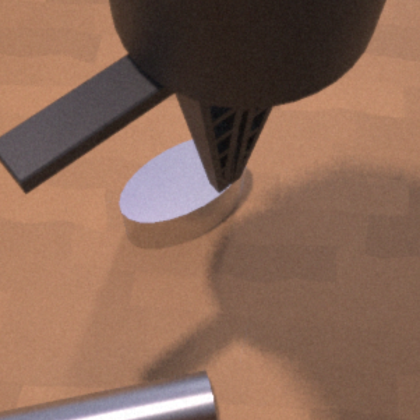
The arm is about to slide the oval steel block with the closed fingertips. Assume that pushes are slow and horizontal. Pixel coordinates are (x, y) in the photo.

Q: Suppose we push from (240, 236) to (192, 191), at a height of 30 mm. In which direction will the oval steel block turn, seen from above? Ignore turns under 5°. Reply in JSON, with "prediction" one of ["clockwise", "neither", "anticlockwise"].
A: {"prediction": "neither"}
